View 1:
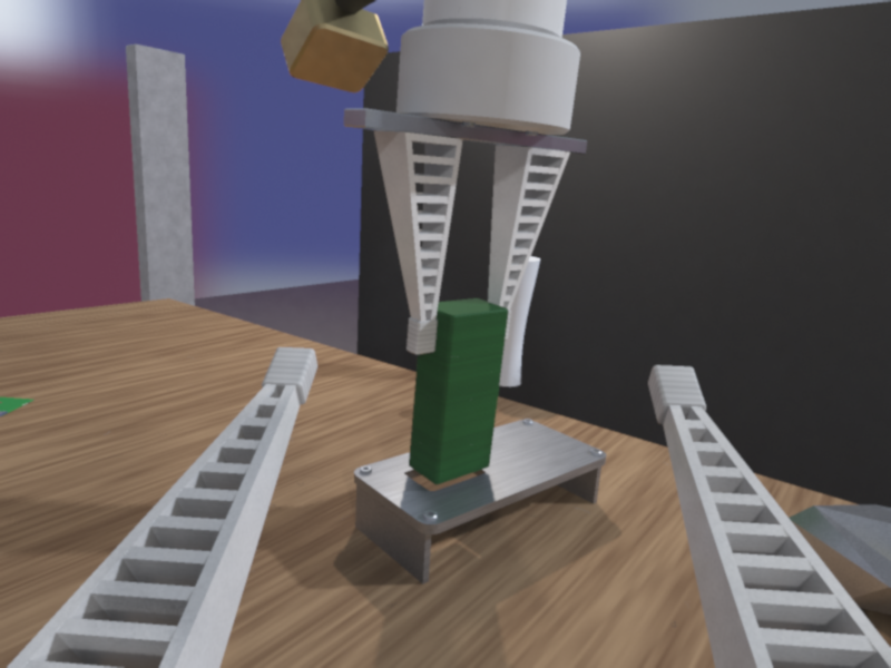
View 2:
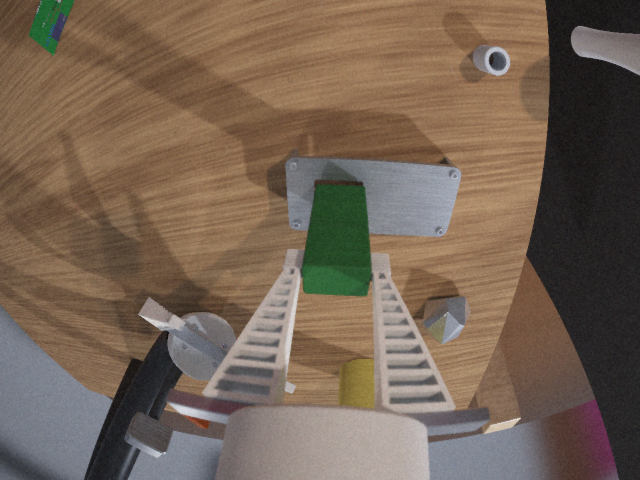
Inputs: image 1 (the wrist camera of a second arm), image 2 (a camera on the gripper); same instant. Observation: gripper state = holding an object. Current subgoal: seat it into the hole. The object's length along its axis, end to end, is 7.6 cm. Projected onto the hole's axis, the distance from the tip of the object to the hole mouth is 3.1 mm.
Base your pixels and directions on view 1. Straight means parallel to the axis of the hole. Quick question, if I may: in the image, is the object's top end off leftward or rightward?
It is off 1.9° rightward.

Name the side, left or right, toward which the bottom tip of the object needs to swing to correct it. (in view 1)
right

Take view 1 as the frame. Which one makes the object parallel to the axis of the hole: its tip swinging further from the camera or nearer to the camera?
nearer

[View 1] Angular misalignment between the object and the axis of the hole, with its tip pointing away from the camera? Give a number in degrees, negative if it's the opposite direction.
2.1

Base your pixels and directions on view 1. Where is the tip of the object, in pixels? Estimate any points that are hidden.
(449, 466)

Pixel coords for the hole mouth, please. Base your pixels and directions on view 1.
(445, 472)

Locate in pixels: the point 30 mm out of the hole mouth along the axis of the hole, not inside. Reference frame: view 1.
(449, 411)

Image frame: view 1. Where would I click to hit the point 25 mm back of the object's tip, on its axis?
(454, 416)

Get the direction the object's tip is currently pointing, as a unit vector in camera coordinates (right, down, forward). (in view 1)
[-0.09, 0.96, 0.28]

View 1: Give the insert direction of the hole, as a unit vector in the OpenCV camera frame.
[-0.06, 0.97, 0.24]

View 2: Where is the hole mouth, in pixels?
(338, 194)

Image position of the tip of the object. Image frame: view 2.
(340, 198)

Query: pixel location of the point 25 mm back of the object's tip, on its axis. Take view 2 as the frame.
(339, 219)

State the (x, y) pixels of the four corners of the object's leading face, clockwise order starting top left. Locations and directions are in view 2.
(316, 184), (364, 186), (362, 211), (316, 209)

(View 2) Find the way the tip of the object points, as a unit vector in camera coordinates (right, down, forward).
[0.08, -0.65, 0.76]

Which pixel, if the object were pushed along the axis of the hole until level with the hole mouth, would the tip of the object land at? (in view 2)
(340, 195)

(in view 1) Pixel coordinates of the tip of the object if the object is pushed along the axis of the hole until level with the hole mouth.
(448, 472)
